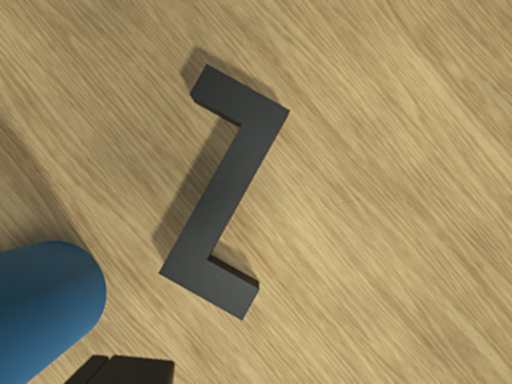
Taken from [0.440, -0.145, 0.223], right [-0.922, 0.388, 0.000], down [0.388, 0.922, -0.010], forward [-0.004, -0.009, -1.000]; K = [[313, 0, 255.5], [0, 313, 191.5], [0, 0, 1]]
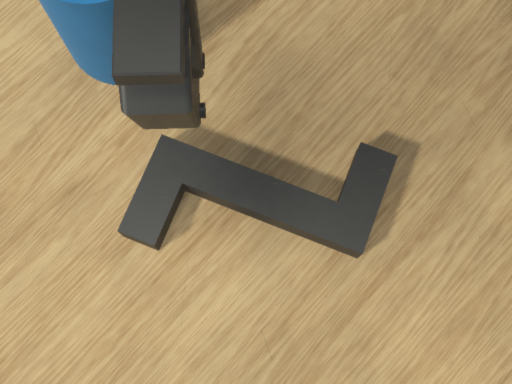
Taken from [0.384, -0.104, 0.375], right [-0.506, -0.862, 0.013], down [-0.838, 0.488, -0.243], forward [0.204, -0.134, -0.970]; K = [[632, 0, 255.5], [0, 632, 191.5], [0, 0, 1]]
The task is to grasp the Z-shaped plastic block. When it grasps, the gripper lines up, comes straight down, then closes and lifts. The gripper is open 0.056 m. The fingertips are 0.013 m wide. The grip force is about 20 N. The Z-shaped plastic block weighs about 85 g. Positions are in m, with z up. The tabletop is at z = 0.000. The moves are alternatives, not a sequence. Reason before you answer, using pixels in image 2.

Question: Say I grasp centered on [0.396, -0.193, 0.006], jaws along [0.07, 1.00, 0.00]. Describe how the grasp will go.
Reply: Open fingertips: [327, 275] and [410, 233]
Their height above the table: 0.006 m
Way in: clear.
The fingers overlap it by 0.013 m from their tips.
They meet a corner or a slope.
That's too steep for friction to hold.
Answer: It slips out as the fingers close.

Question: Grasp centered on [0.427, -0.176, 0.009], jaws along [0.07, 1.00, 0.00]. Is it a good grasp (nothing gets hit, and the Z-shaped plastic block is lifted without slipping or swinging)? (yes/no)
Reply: Open fingertips: [273, 243] and [357, 202]
Their height above the table: 0.009 m
Way in: a finger hits the Z-shaped plastic block at [357, 187].
Answer: no

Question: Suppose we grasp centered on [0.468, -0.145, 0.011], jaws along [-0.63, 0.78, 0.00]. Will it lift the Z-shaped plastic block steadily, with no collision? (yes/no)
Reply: Open fingertips: [218, 233] and [252, 148]
Their height above the table: 0.011 m
Way in: clear.
The fingers overlap it by 0.009 m from their tips.
Width at the pads: 0.022 m
Once gripped, the pads press on it head-on.
Weight: about 85 g
Center of mass: [259, 196], 0.015 m horizontally from the middle of where it's gripped
The pads can hold that.
Answer: yes

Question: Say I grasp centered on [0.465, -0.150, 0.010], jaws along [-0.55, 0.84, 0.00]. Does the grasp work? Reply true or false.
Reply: Open fingertips: [225, 231] and [267, 150]
Their height above the table: 0.010 m
Way in: clear.
The fingers overlap it by 0.009 m from their tips.
Width at the pads: 0.023 m
Once gripped, the pads press on it head-on.
Weight: about 85 g
Center of mass: [259, 196], 0.009 m horizontally from the middle of where it's gripped
The pads can hold that.
Answer: true

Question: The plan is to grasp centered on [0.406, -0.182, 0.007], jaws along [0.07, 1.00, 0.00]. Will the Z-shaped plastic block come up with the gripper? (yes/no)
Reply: Open fingertips: [301, 269] and [385, 227]
Their height above the table: 0.007 m
Way in: clear.
The fingers overlap it by 0.012 m from their tips.
They only catch its edge, so the first finger pushes it aside.
Answer: no

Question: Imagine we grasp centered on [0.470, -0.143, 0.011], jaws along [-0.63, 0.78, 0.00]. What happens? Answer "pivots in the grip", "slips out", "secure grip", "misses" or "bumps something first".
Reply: Open fingertips: [214, 232] and [248, 146]
Their height above the table: 0.011 m
Way in: clear.
The fingers overlap it by 0.008 m from their tips.
Width at the pads: 0.022 m
Once gripped, the pads press on it head-on.
Weight: about 85 g
Center of mass: [259, 196], 0.017 m horizontally from the middle of where it's gripped
The pads can hold that.
Answer: secure grip

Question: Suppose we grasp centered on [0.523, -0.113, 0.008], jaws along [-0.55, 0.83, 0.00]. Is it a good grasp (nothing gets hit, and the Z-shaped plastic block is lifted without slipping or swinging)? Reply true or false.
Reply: Open fingertips: [124, 180] and [167, 101]
Their height above the table: 0.008 m
Way in: clear.
Between the pads: nothing. They close 0.003 m to the side of it.
Answer: false

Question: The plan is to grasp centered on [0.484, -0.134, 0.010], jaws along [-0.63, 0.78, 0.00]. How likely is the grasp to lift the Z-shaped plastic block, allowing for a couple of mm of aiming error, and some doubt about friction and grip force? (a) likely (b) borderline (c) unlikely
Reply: Open fingertips: [188, 219] and [223, 135]
Their height above the table: 0.010 m
Way in: clear.
The fingers overlap it by 0.009 m from their tips.
Width at the pads: 0.022 m
Once gripped, the pads press on it head-on.
Weight: about 85 g
Center of mass: [259, 196], 0.034 m horizontally from the middle of where it's gripped
The pads can hold that.
Answer: a
